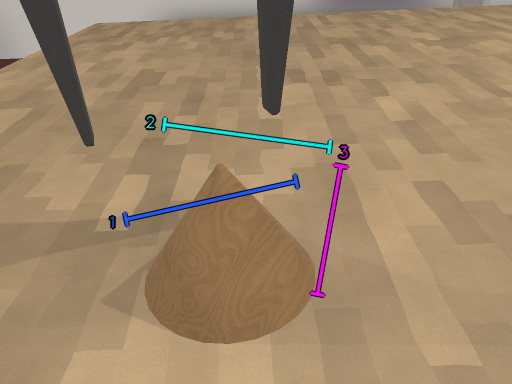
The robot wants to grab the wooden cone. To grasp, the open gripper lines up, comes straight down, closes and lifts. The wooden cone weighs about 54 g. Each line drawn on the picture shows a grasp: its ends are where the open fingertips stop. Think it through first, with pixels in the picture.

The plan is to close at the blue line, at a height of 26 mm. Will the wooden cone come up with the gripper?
Open fingertips: (126, 219) and (296, 181)
Way in: clear.
The fingers overlap it by 10 mm from their tips.
They meet a corner or a slope.
That's too steep for friction to hold.
Answer: No
